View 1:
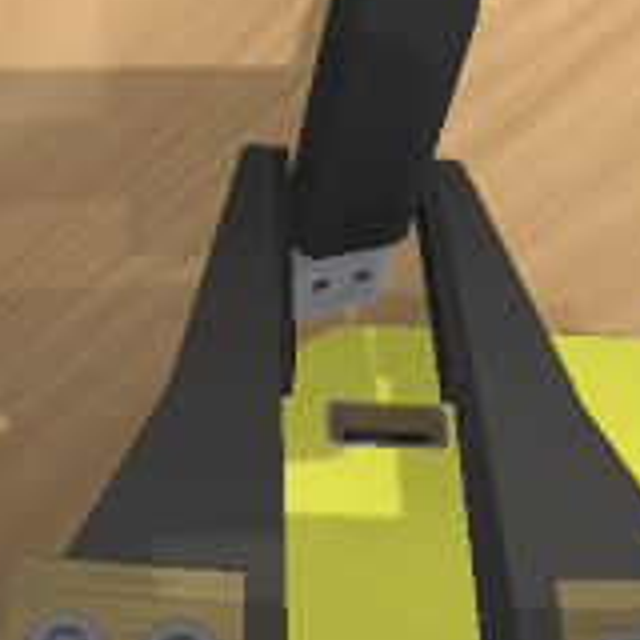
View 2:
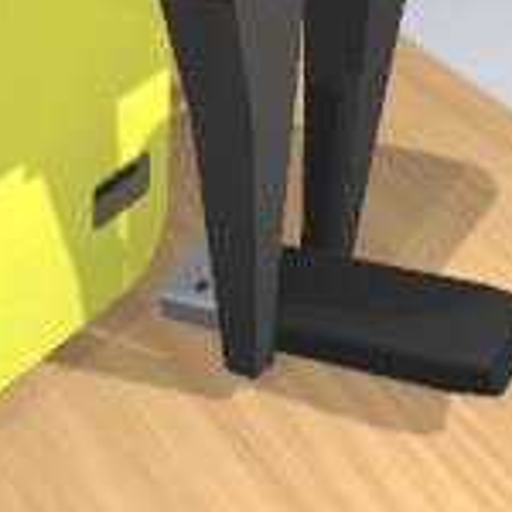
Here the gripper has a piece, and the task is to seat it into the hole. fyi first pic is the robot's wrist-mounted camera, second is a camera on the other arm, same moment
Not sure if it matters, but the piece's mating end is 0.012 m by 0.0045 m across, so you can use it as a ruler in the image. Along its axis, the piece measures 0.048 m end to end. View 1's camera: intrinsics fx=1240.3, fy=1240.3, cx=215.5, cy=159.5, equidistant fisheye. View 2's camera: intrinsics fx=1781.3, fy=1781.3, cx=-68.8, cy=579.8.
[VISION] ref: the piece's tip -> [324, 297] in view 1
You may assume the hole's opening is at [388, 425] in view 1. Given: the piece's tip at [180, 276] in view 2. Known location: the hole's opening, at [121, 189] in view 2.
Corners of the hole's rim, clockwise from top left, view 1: [331, 404], [441, 409], [445, 445], [333, 440]
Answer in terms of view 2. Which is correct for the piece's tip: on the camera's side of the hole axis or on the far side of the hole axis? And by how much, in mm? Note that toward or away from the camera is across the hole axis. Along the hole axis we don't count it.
Far side, 13.9 mm
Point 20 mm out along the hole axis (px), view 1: [422, 300]
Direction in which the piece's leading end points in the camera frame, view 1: [-0.12, 0.72, 0.69]
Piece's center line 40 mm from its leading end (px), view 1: [399, 27]
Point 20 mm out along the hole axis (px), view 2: [256, 223]
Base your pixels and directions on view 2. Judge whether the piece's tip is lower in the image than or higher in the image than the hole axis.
Lower
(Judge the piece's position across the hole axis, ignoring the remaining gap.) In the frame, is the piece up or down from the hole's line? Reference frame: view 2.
It's down from the line in the frame.
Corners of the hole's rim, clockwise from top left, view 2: [94, 190], [147, 152], [147, 189], [95, 227]
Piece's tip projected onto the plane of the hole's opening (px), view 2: [150, 267]
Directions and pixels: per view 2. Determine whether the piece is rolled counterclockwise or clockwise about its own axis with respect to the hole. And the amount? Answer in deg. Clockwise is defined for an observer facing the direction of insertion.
Counterclockwise, 21°
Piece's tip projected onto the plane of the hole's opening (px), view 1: [319, 325]
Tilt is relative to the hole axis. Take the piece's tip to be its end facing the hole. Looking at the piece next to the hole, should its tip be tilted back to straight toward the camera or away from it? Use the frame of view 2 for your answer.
Its tip should be tilted back toward the camera.
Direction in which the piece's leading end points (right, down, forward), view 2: [-0.76, -0.28, 0.59]
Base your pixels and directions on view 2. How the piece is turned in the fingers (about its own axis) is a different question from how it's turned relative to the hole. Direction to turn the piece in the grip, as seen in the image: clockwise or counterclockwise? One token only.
clockwise
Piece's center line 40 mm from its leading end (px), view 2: [451, 334]
